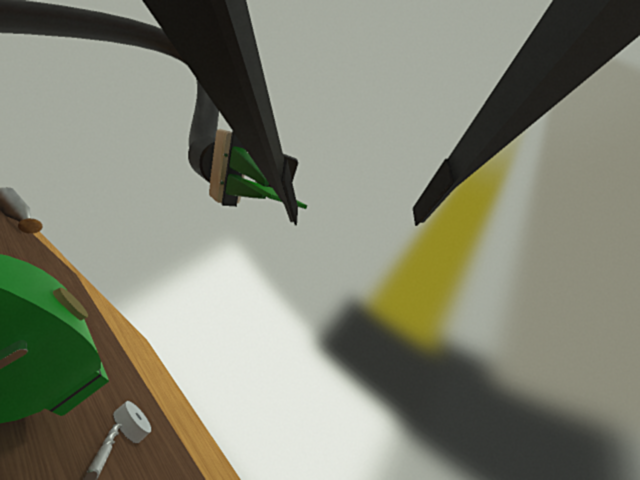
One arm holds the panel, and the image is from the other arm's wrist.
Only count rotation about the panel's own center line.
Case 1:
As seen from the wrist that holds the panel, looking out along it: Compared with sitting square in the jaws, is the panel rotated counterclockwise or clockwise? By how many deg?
Counterclockwise, 8.6°
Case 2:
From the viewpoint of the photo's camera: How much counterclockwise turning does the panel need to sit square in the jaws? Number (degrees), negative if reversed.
8.6
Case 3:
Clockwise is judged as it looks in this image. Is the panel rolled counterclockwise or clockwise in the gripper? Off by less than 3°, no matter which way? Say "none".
Clockwise
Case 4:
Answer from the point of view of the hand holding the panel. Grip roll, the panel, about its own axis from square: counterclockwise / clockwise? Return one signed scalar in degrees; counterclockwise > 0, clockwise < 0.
8.6
